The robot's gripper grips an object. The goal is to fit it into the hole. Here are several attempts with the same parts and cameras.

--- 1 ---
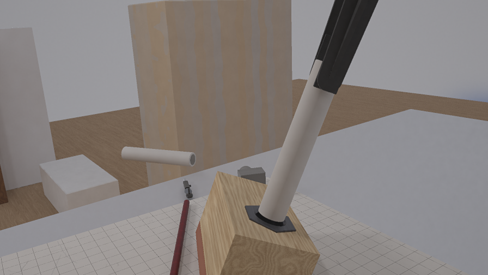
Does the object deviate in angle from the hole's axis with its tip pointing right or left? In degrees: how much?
0°

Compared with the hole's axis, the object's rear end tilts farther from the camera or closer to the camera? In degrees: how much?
0°

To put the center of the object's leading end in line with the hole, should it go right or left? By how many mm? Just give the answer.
0 mm
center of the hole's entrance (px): (270, 217)
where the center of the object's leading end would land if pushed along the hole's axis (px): (270, 217)
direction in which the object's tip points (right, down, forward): [-0.33, 0.92, 0.21]

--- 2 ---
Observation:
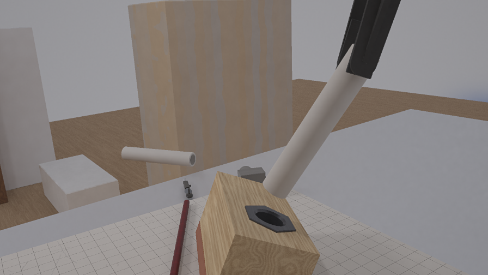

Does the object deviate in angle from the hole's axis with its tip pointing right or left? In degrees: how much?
left, 11°

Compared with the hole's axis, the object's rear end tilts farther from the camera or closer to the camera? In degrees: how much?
closer, 7°

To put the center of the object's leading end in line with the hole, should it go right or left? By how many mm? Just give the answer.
right, 4 mm
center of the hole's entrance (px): (270, 217)
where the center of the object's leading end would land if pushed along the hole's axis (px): (265, 213)
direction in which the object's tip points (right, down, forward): [-0.48, 0.81, 0.34]

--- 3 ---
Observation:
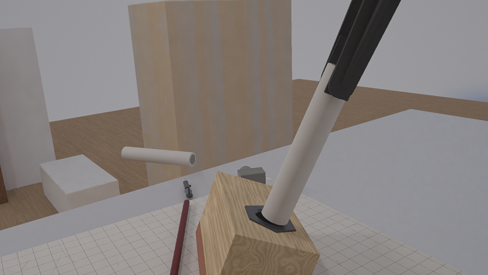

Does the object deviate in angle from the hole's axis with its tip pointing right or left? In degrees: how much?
left, 3°

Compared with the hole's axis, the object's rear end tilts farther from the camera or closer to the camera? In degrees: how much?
closer, 4°

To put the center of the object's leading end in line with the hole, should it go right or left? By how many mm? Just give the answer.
left, 3 mm
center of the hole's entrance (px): (270, 217)
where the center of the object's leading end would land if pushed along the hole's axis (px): (273, 220)
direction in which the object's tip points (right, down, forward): [-0.36, 0.89, 0.29]

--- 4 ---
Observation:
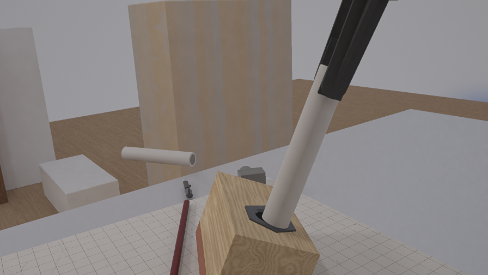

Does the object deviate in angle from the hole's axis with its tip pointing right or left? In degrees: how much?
0°

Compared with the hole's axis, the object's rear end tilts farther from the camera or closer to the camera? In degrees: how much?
0°

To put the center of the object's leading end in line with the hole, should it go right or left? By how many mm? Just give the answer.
left, 4 mm
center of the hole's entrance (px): (270, 217)
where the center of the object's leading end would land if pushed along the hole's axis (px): (275, 221)
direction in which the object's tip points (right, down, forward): [-0.33, 0.92, 0.21]
